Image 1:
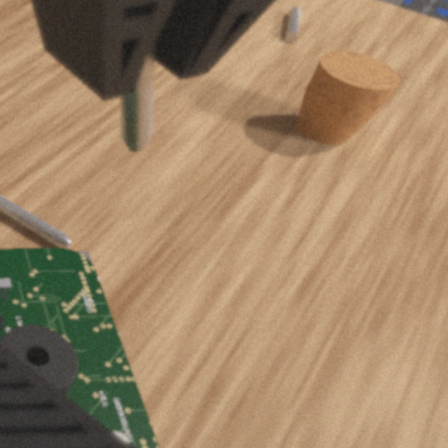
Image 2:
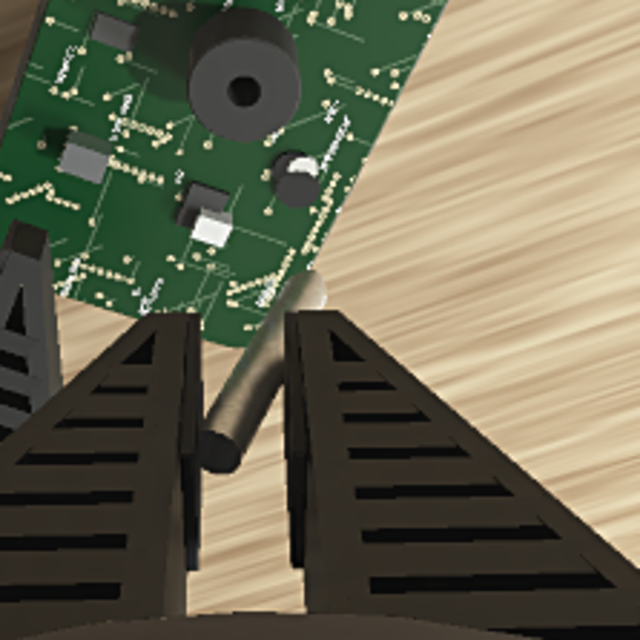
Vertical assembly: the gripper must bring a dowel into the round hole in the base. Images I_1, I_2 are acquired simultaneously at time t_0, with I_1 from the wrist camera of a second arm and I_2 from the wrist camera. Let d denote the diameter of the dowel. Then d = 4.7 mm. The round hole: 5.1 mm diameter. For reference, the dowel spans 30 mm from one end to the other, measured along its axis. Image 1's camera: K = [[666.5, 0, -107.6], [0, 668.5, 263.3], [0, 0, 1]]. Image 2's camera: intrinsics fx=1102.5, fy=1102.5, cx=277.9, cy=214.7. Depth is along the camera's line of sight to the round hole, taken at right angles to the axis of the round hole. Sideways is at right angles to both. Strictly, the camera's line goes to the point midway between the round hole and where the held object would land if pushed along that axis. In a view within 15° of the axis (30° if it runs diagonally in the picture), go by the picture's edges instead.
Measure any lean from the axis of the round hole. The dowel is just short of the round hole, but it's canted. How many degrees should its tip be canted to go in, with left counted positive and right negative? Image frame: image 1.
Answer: +15°
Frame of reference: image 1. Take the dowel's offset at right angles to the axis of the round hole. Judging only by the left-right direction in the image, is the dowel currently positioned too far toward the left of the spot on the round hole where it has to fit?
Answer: No
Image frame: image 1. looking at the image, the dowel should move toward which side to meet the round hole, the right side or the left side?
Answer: the left side
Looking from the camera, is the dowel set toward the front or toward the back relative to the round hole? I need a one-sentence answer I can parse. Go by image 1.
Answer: It is set toward the back.
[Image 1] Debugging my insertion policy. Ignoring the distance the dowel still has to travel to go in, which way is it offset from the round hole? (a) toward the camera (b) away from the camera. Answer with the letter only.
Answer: b
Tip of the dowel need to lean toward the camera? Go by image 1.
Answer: Yes
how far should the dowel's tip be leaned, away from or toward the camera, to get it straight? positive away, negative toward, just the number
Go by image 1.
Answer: -13°
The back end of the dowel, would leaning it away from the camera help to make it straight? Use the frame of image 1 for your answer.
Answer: Yes
